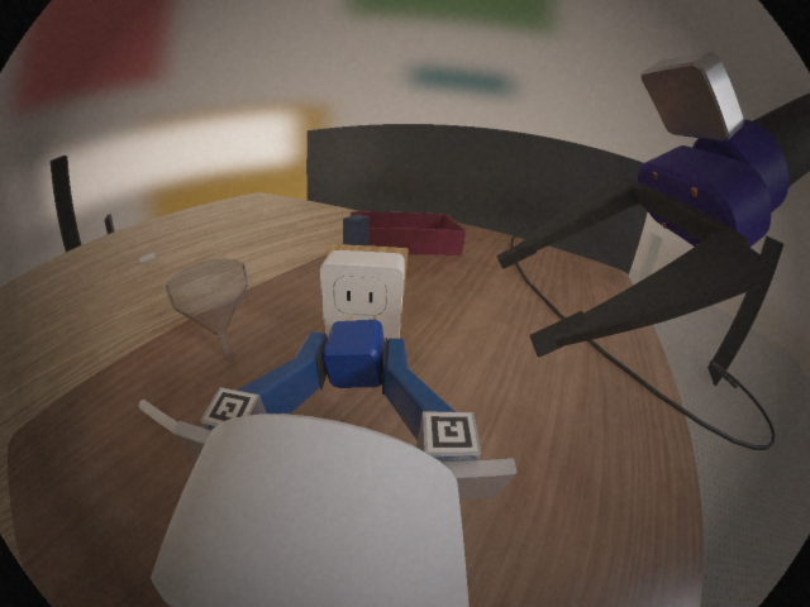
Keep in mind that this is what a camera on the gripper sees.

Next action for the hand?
Roll the grasped power plug 8° clockwise, as seen from its back end. Move the grasped power plug 5 mm left and 8 mm towards the camera. Then guide it straight in.
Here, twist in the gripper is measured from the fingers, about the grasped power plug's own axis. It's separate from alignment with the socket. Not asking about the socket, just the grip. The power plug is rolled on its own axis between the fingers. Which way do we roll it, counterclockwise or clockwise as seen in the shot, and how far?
Clockwise, 8°
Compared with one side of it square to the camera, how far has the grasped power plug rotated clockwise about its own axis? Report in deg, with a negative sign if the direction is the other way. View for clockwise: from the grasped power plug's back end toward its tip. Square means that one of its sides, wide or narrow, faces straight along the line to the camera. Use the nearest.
-20
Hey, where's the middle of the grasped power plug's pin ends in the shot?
[363, 320]
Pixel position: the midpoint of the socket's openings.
[359, 296]
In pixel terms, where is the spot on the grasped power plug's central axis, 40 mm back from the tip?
[352, 370]
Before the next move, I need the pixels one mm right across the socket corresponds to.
1.8
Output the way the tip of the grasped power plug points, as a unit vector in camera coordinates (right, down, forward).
[0.01, -0.50, 0.87]
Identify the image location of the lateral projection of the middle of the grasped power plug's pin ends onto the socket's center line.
[356, 306]
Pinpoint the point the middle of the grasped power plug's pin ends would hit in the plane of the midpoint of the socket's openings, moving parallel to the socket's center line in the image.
[366, 310]
